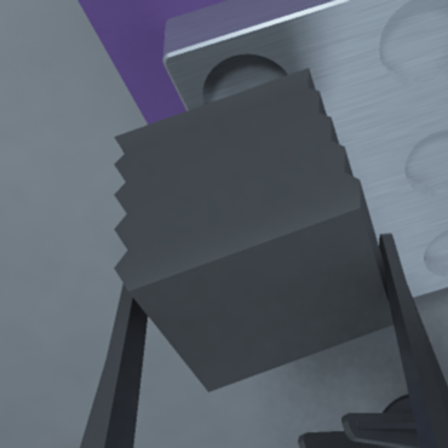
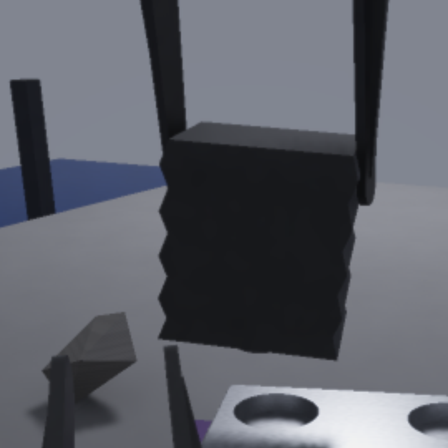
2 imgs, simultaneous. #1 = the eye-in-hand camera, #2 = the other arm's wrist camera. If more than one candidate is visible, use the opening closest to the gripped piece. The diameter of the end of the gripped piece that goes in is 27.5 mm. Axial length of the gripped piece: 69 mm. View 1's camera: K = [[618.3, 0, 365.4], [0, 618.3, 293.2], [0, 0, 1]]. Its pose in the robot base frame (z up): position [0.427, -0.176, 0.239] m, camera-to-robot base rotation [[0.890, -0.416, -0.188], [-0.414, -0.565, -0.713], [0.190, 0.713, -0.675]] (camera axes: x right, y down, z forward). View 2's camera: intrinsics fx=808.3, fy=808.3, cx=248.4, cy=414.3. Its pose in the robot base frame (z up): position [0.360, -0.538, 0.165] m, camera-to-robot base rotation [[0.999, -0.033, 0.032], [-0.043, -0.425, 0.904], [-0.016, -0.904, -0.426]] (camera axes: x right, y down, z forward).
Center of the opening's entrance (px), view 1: [249, 98]
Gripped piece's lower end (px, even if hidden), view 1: [238, 153]
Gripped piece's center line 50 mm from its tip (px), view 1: [263, 258]
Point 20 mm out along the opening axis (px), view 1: [253, 129]
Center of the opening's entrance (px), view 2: [276, 410]
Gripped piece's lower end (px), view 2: [256, 345]
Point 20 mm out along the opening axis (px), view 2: [276, 359]
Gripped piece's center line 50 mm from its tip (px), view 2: [266, 199]
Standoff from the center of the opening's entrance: 26.1 mm
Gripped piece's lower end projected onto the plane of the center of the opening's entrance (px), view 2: [257, 413]
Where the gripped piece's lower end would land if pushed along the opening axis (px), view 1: [234, 111]

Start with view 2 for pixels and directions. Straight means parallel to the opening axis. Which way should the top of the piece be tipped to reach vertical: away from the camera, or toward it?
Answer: away

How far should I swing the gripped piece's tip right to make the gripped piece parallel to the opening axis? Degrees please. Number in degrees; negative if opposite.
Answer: 4.3

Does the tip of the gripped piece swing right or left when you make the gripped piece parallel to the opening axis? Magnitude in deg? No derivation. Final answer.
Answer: Right, 4.3°

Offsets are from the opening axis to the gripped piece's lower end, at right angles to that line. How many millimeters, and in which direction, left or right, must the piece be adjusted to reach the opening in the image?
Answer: 6.9 mm, right

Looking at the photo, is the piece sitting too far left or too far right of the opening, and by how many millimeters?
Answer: Too far left, 6.9 mm

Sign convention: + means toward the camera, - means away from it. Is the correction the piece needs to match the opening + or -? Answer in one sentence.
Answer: The correction is -.

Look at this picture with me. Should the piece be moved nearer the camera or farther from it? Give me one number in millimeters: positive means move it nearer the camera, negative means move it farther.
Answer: -1.9 mm
